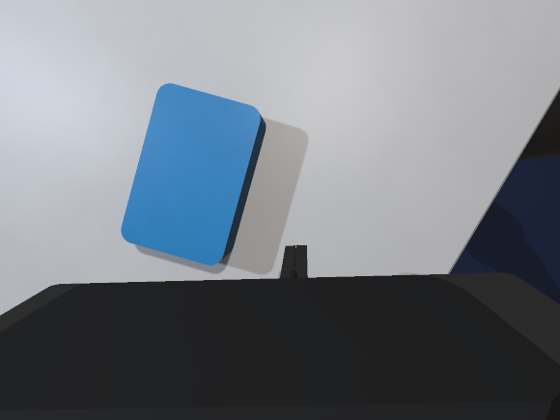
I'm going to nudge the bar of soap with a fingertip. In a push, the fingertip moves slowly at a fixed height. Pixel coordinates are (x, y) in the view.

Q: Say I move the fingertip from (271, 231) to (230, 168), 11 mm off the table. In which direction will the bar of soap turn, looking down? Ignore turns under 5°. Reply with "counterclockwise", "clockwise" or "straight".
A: counterclockwise
